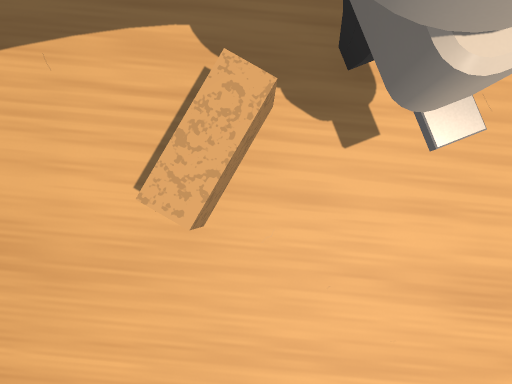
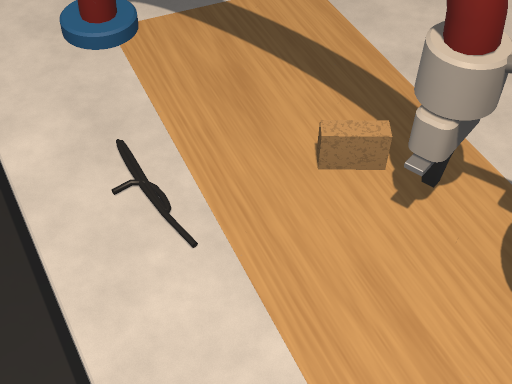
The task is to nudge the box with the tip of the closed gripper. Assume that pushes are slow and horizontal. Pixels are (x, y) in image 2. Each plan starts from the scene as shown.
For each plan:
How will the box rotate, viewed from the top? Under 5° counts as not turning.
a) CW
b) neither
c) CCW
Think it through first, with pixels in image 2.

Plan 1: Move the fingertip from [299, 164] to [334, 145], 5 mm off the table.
Center of mass: [353, 145]
Looking along the push, its line passes 23 mm left of the center of mass.
Pushing on the left turns it clockwise.
Answer: a

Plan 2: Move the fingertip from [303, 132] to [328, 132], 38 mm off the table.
Center of mass: [353, 145]
Looking along the push, its line passes 1 mm right of the center of mass.
That leaves almost no lever to turn it.
Answer: b

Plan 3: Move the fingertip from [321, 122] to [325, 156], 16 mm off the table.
Center of mass: [353, 145]
Looking along the push, its line passes 27 mm right of the center of mass.
Pushing on the right turns it counterclockwise.
Answer: c
